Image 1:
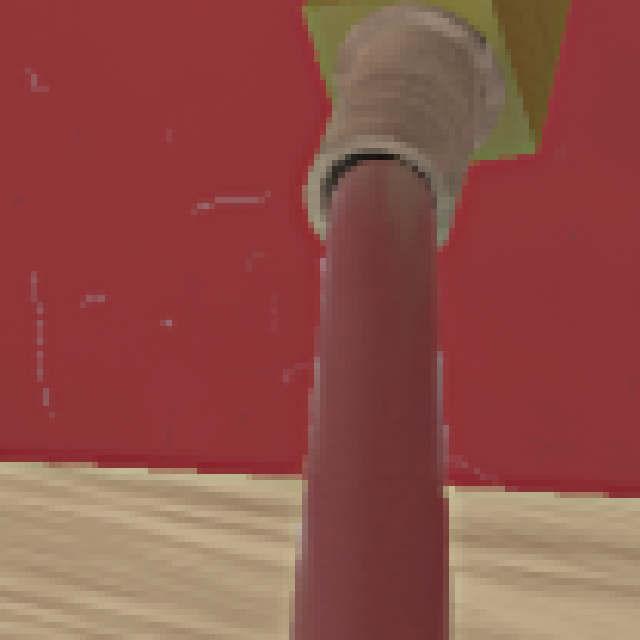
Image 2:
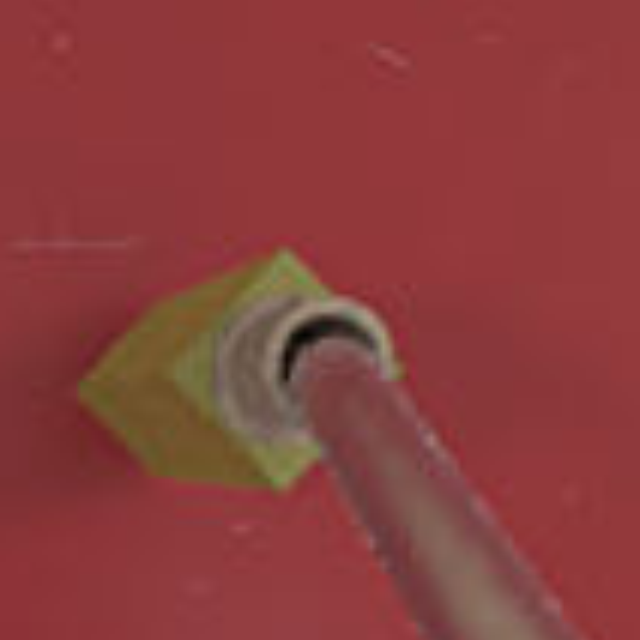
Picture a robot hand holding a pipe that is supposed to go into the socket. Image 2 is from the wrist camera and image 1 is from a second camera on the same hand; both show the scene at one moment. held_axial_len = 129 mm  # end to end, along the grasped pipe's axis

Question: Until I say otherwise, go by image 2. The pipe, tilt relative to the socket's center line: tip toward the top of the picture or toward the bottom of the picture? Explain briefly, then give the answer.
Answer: Tip at (334, 382)
50 mm back along its center line: (422, 520)
If it were straight, that would be at (457, 368)
The difference has a component of 152.7 px toward the bottom of the picture
At about 10.37 px/mm, that's 152.7 / 10.37 = 14.7 mm
Its rear end leans asin(14.7 / 50) = 17° that way, so its tip points toward the top of the picture
Final answer: up
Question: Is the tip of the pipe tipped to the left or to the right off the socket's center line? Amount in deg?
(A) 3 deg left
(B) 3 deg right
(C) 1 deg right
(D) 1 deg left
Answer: B
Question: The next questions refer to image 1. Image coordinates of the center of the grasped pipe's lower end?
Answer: (382, 211)
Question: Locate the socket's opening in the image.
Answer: (378, 204)
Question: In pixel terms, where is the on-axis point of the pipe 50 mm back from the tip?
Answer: (376, 443)
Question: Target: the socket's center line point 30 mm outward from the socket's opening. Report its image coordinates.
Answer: (314, 393)
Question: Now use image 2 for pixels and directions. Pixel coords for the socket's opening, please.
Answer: (328, 364)
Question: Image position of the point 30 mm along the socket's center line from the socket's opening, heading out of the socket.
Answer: (393, 355)
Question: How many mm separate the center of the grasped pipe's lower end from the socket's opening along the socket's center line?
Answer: 3.9 mm
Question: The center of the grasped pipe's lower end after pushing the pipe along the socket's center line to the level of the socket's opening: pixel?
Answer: (326, 382)
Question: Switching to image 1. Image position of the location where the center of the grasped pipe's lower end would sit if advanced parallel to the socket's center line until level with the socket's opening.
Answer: (389, 190)
